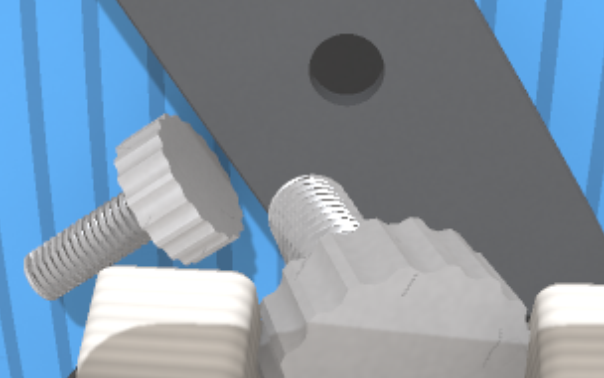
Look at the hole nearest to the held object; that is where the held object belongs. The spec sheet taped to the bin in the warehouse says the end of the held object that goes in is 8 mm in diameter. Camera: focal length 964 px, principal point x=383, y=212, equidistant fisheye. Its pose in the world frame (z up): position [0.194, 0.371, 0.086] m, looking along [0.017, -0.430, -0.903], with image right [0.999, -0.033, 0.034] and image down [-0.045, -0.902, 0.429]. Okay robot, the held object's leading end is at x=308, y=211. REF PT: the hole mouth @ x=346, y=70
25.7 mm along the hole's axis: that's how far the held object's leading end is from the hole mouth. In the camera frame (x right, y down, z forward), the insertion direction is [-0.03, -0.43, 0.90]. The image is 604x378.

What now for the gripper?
Tilt the held object's tail end 15.6 deg left, pivoting on its tip. Shift the held object 0.0033 m right and 0.0060 m closer to the camera. Then guide it straight in.
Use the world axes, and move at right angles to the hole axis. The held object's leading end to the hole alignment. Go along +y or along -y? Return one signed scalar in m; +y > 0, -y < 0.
0.0057
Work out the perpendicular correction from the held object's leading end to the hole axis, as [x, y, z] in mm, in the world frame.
[3.9, 5.7, 0.0]
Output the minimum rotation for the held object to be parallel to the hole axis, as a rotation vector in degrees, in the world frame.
[-1, -16, 0]
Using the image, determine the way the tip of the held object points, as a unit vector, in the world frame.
[-0.27, 0.01, -0.96]
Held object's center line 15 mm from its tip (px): x=352, y=289
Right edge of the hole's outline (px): x=384, y=72
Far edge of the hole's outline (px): x=344, y=105
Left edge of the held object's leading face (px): x=267, y=214
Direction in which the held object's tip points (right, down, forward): [-0.30, -0.41, 0.86]
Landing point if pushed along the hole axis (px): x=316, y=117
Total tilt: 15.6 deg
